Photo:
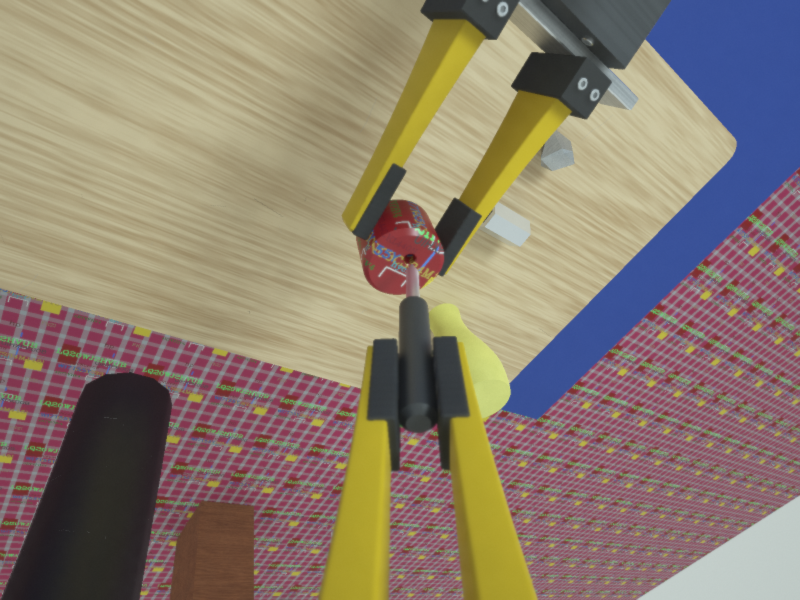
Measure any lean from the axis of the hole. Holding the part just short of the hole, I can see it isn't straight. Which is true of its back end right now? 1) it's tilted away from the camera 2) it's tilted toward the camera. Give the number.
2
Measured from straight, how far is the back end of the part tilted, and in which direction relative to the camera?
14°, toward the camera
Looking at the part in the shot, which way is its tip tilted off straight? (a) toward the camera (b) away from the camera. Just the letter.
b
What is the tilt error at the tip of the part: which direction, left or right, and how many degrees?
Right, 7°
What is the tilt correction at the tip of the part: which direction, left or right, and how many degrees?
Left, 7°
